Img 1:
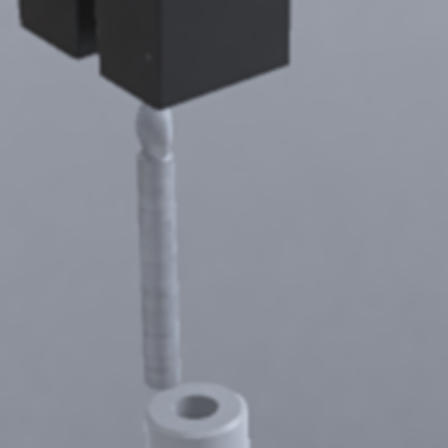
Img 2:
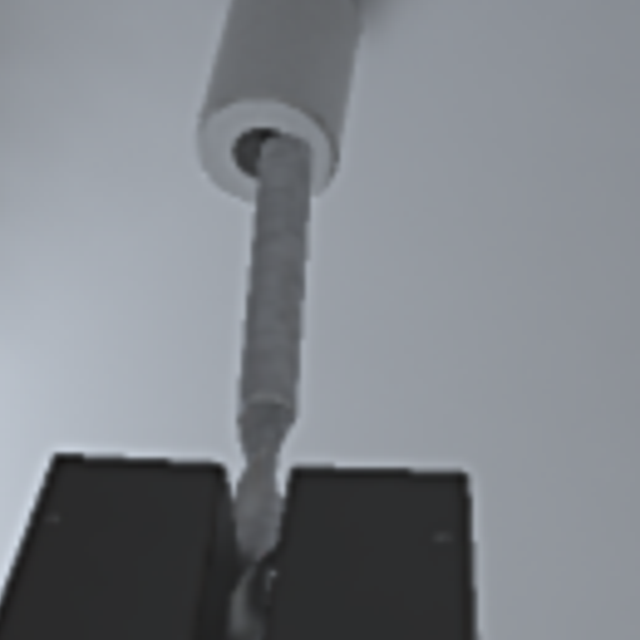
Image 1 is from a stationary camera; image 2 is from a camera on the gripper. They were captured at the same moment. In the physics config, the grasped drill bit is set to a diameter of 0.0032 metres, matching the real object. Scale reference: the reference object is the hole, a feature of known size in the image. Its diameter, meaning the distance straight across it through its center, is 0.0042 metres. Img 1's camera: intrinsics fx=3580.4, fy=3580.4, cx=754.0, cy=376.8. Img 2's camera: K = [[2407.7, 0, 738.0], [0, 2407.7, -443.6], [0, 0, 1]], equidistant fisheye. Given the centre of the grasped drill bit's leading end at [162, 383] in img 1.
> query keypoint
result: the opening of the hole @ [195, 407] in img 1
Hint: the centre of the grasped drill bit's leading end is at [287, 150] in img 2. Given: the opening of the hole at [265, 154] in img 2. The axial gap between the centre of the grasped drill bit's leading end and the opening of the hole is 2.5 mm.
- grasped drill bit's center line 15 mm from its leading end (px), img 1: [157, 232]
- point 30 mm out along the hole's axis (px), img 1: [181, 113]
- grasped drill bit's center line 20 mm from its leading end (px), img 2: [269, 382]
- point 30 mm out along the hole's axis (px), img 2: [195, 486]
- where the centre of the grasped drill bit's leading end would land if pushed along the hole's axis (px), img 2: [292, 126]
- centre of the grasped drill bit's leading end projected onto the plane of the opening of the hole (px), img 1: [163, 407]

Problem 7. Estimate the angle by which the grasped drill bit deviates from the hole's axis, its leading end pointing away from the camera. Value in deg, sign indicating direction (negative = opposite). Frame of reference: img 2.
-3

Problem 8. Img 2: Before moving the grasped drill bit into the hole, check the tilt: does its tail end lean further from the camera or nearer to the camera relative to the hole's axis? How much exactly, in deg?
3 deg further

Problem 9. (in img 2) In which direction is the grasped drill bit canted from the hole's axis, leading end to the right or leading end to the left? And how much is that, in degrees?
4 deg left

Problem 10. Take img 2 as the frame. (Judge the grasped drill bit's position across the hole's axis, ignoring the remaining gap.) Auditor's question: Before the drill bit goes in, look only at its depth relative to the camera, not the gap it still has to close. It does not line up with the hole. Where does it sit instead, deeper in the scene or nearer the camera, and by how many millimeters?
Nearer the camera, 3 mm

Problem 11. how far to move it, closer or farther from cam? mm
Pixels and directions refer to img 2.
farther, 3 mm

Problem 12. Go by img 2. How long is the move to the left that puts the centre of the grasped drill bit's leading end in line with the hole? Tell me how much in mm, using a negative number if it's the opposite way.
+1
